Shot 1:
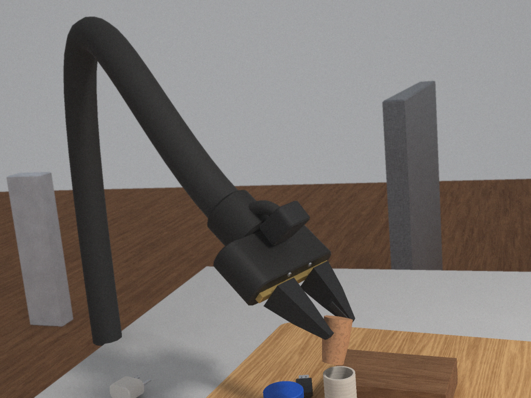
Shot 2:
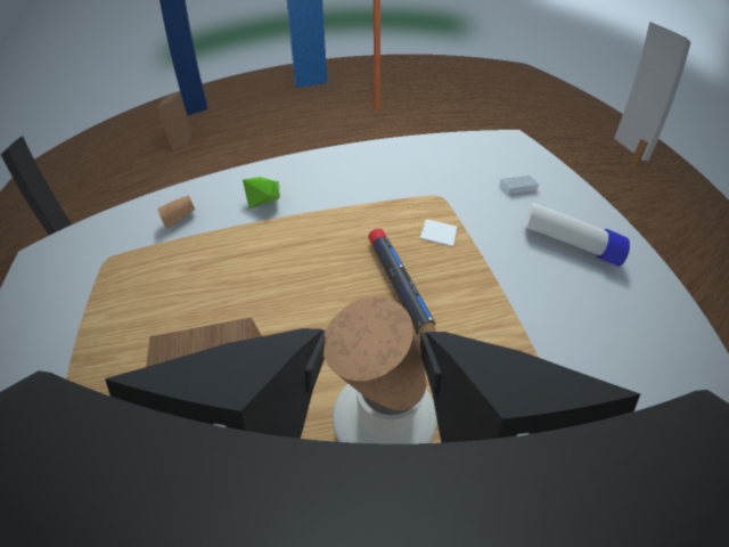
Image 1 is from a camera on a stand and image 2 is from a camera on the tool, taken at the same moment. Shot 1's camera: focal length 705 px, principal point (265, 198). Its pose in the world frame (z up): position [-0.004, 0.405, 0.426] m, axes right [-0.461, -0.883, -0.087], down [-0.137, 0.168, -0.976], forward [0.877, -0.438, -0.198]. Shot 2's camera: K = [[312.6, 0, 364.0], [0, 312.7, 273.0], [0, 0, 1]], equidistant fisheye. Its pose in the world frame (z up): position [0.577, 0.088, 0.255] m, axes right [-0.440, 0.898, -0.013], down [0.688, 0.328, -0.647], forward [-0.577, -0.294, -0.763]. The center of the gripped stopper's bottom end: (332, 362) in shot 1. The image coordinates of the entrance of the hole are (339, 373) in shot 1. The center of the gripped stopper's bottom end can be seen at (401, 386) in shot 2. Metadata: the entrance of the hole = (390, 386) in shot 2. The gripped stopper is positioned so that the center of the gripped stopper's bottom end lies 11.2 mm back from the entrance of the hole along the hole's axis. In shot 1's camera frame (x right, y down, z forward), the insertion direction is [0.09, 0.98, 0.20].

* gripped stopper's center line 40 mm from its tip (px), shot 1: (338, 320)
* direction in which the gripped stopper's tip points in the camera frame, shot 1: [-0.13, 0.99, -0.05]
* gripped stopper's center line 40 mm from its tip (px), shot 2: (368, 340)
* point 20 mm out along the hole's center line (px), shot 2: (394, 368)
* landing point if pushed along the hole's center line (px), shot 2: (398, 394)
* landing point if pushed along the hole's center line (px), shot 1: (333, 373)
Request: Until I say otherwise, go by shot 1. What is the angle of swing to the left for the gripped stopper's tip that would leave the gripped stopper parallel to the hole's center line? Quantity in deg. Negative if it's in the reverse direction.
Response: -11.2
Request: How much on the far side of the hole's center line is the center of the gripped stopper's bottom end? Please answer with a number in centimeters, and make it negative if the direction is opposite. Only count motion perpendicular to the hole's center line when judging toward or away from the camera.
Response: -0.05
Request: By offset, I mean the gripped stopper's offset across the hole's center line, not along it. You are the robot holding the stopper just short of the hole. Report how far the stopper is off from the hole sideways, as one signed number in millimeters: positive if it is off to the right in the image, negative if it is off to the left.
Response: -5.2 mm
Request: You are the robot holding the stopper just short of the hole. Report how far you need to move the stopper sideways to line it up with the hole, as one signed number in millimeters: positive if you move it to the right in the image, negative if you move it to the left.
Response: +5.2 mm
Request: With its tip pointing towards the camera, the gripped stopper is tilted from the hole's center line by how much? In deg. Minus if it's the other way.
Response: 15.2
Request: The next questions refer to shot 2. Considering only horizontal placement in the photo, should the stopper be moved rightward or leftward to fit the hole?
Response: It should be moved leftward.
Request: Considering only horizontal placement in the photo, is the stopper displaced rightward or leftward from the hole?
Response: It's displaced rightward.
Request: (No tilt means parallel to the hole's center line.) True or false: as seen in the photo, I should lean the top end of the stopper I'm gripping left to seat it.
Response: False
